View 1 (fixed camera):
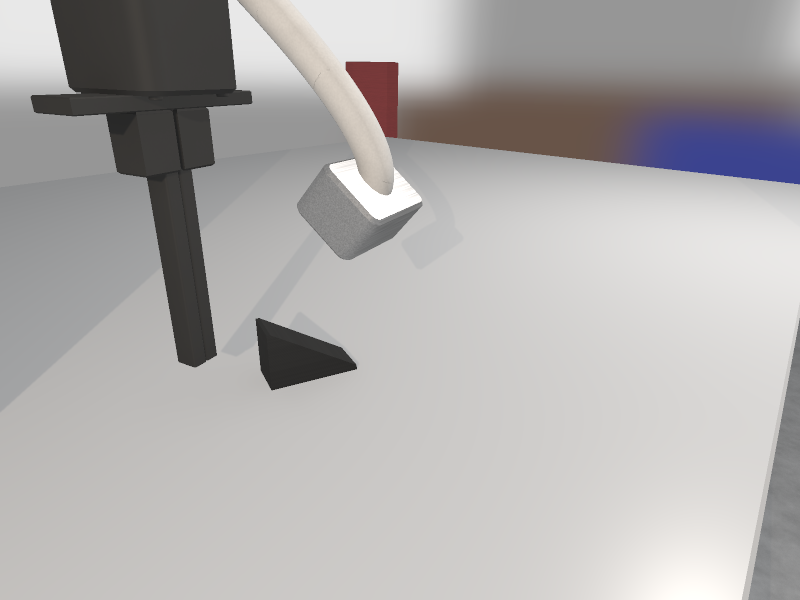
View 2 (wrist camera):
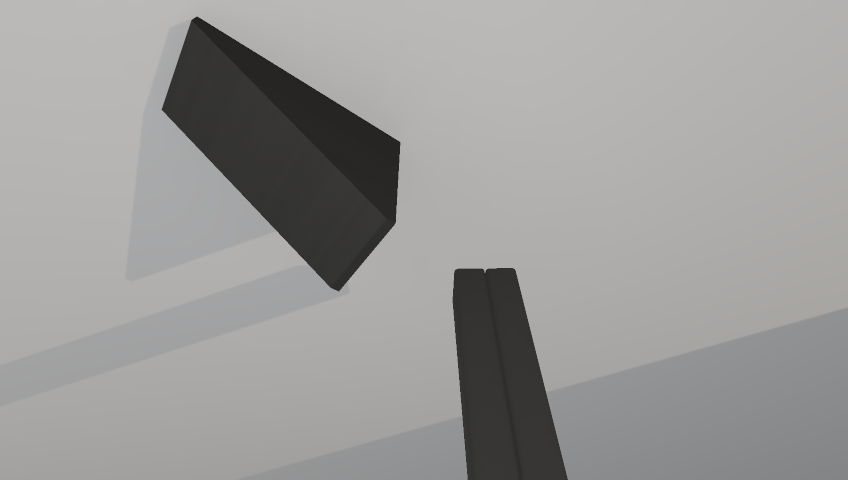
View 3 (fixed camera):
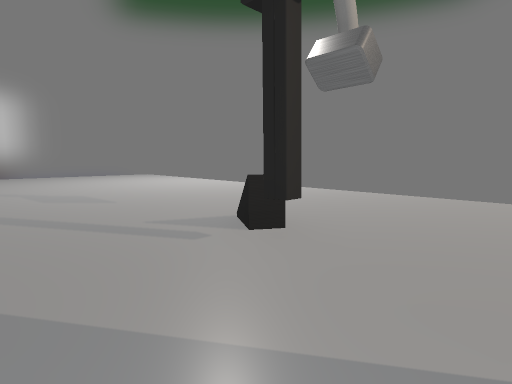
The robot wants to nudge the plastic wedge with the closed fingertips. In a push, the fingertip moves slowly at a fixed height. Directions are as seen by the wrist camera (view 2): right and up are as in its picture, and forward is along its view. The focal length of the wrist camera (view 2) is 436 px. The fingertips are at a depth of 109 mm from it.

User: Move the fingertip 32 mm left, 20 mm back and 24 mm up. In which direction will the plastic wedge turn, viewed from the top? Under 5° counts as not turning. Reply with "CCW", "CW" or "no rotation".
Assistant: CCW

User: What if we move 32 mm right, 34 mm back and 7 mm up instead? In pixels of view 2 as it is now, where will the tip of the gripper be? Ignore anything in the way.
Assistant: (693, 268)

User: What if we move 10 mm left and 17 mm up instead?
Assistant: (443, 217)

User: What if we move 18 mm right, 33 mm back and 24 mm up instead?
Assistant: (610, 167)

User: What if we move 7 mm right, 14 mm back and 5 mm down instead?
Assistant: (525, 313)

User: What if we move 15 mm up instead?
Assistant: (483, 226)

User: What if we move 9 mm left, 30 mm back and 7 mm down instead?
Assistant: (457, 342)

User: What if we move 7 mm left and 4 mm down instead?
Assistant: (453, 301)
